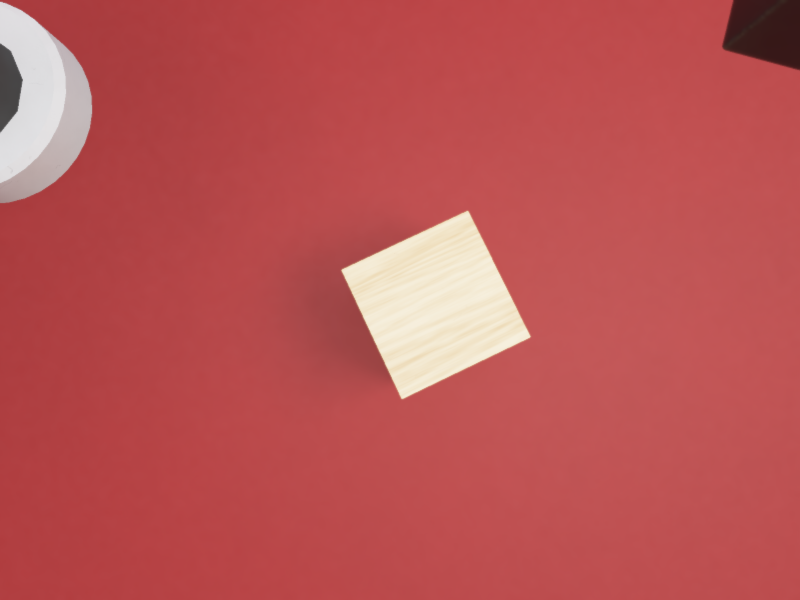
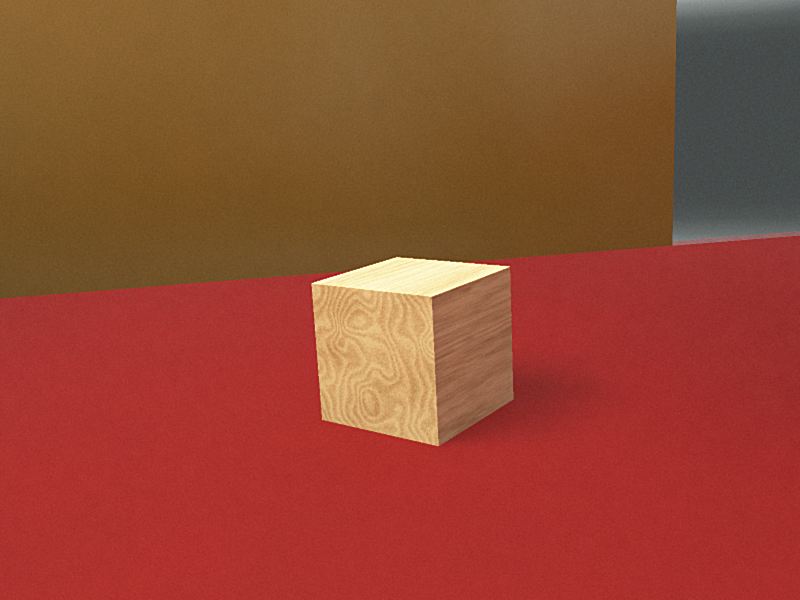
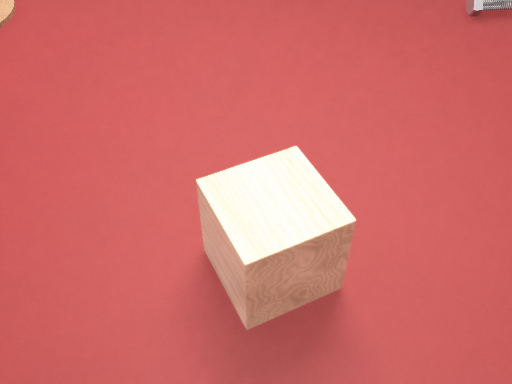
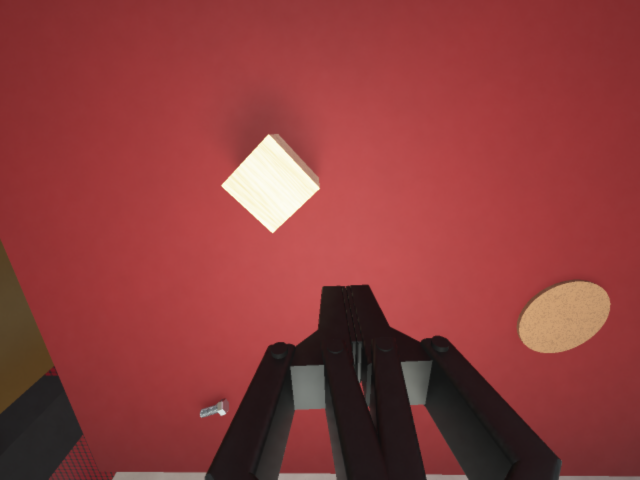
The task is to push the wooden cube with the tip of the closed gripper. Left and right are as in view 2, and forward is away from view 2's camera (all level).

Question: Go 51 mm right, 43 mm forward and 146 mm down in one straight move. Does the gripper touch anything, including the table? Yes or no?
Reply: Yes
